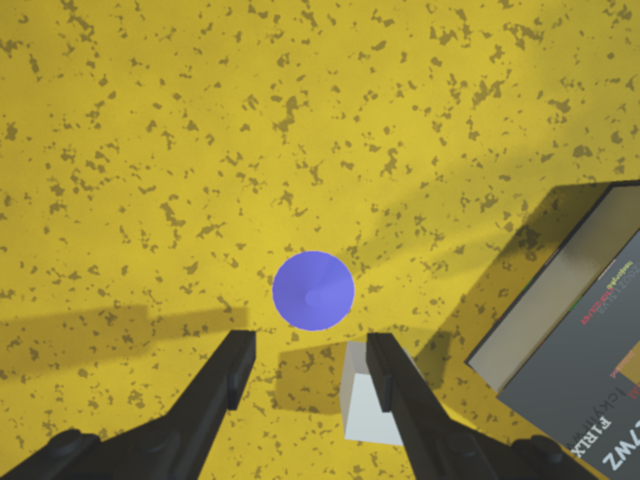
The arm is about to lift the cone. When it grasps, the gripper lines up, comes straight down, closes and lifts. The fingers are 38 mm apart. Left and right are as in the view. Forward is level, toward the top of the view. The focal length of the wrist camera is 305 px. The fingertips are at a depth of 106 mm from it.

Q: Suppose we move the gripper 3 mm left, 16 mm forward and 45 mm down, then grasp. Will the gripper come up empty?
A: Yes.
